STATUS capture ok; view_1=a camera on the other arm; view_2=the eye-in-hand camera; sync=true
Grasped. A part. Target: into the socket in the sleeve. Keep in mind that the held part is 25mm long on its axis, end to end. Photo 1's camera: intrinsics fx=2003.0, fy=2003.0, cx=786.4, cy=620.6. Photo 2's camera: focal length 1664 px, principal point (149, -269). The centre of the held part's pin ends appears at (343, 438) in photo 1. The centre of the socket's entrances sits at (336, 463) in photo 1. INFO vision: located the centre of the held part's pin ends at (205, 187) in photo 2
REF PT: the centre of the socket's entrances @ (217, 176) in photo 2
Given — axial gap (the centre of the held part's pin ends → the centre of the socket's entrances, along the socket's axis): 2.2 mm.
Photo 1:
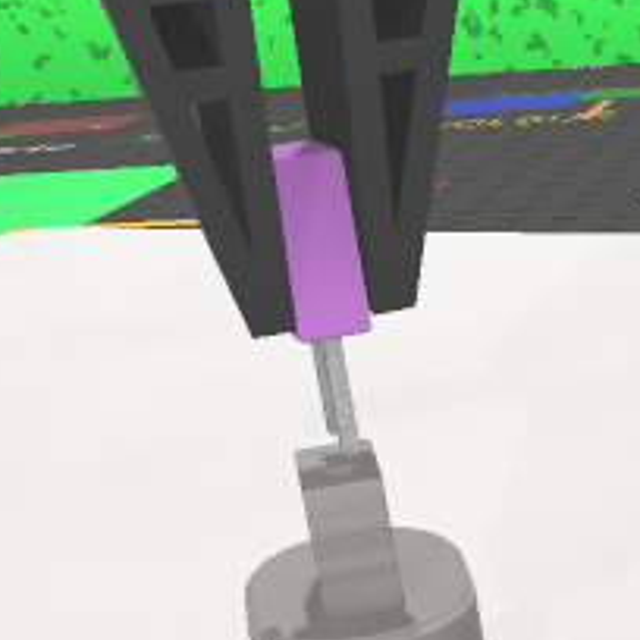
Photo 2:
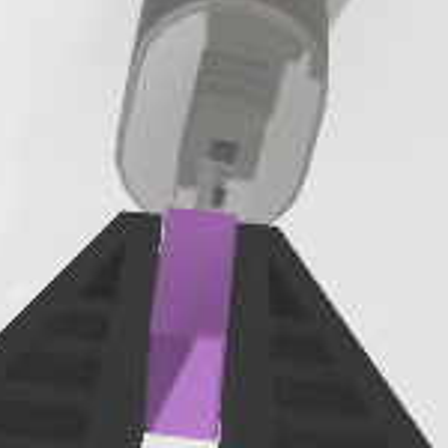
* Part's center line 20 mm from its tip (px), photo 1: (300, 206)
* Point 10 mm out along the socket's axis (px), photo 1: (316, 352)
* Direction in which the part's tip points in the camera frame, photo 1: [0.10, 0.93, 0.34]
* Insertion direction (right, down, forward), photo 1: [0.09, 0.91, 0.40]
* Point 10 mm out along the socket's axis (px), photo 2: (211, 243)
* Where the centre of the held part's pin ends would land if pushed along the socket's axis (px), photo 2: (207, 173)
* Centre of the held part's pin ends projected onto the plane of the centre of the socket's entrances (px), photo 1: (348, 461)
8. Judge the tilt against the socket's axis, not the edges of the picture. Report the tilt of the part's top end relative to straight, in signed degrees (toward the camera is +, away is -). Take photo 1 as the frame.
-3.5°
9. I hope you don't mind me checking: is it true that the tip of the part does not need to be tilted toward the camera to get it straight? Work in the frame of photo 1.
Yes
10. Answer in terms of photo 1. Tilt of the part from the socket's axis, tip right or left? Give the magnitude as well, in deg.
Right, 0.1°
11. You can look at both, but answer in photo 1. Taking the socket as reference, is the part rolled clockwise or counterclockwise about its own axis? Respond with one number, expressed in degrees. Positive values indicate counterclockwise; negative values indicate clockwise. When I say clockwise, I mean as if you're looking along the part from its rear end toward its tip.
7.7
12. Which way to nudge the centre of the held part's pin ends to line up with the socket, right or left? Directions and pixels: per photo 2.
Right
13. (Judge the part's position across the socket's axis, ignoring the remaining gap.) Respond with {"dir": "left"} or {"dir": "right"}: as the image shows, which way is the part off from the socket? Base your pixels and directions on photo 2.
{"dir": "left"}
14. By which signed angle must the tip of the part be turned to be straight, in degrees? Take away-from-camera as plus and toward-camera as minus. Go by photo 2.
+3.5°
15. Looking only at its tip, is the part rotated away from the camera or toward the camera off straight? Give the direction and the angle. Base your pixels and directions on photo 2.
Toward the camera, 3.5°
